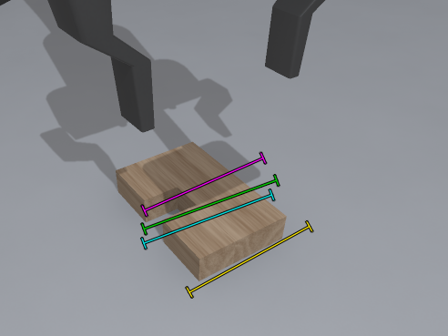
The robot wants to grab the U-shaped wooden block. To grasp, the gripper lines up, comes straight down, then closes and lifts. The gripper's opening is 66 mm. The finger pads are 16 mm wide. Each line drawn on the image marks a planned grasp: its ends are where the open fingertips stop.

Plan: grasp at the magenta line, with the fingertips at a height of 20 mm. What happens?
The fingers miss it, and close on air.
